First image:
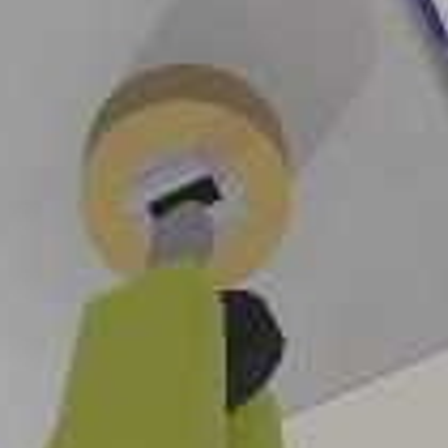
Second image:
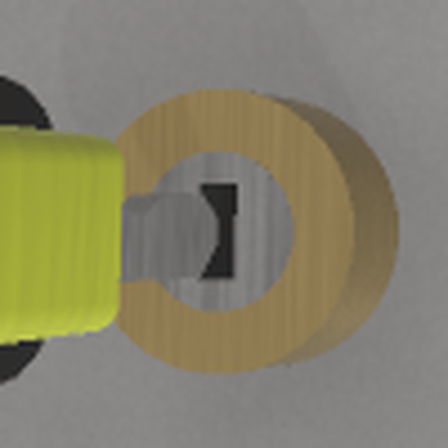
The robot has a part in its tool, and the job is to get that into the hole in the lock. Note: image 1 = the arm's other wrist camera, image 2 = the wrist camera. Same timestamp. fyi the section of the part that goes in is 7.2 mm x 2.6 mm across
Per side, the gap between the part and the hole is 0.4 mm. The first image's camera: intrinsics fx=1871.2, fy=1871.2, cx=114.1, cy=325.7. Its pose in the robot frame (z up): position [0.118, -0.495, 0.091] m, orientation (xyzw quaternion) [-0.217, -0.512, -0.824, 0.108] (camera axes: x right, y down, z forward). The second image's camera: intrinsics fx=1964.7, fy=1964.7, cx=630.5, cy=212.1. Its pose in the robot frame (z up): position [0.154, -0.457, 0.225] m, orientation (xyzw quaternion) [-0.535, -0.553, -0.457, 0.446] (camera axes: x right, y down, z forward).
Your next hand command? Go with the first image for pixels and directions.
It's lined up and straight, so guide it straight in.
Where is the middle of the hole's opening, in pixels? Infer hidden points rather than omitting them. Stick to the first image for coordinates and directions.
(184, 201)
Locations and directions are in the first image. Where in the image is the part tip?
(185, 214)
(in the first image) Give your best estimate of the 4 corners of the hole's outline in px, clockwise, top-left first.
(145, 204), (210, 173), (223, 198), (159, 228)
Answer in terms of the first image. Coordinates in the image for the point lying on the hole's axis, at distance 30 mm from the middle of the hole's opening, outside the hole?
(181, 323)
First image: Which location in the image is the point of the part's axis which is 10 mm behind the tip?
(184, 252)
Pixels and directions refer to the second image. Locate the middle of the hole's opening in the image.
(217, 231)
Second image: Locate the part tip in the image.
(201, 231)
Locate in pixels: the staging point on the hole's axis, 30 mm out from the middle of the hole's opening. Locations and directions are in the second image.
(42, 231)
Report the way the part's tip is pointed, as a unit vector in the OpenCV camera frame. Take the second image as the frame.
[0.19, 0.01, 0.98]
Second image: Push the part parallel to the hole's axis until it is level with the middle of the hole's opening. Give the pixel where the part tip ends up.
(218, 231)
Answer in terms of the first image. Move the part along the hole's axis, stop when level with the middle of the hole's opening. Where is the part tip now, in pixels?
(185, 201)
